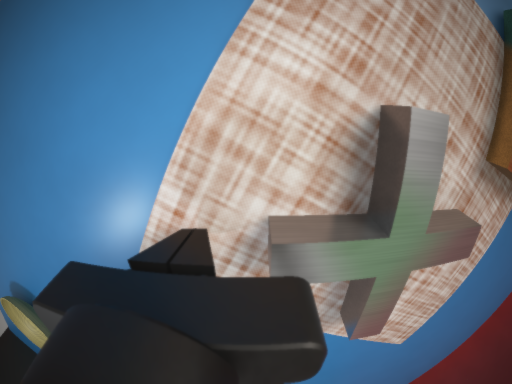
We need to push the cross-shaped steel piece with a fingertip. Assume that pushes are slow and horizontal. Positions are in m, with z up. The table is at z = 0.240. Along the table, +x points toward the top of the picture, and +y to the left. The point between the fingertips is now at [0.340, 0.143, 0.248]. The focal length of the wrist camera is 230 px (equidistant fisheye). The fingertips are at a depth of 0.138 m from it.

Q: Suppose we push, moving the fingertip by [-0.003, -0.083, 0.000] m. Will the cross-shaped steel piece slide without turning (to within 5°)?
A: Yes.

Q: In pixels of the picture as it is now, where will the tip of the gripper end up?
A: [327, 240]
